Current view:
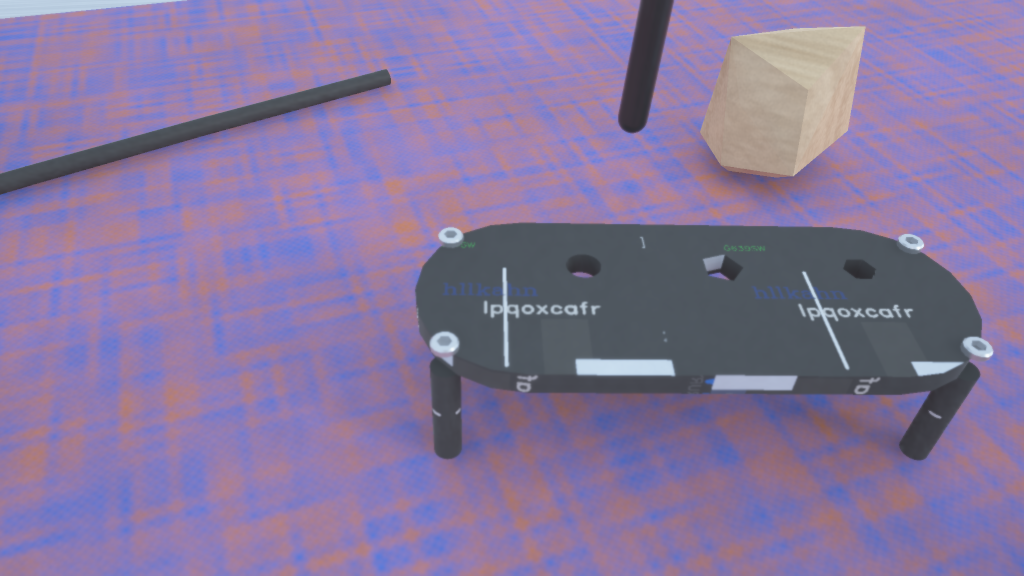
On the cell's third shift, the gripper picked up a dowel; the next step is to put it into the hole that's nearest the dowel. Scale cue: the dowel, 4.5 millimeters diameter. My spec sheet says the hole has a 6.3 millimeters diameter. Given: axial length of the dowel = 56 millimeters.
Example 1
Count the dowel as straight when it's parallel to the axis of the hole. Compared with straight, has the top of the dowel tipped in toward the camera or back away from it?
It has tipped 2 degrees back away from the camera.
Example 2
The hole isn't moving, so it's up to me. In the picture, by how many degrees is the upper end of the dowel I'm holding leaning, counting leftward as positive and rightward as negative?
-3°
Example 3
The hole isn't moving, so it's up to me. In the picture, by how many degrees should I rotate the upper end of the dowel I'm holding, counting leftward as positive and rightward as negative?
3°
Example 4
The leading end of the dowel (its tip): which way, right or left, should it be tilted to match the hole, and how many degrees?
Right, 3°
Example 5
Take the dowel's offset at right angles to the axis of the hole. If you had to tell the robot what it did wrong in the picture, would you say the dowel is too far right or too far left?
I'd say it's too far right.
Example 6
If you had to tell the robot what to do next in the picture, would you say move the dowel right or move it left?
I'd say move it left.
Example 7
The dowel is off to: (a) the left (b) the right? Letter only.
b
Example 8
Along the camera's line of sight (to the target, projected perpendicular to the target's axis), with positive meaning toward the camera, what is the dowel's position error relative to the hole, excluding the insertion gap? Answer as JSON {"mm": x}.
{"mm": -1.5}
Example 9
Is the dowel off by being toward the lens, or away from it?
Away from the lens, 1.5 mm.
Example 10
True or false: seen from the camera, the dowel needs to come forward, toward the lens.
True
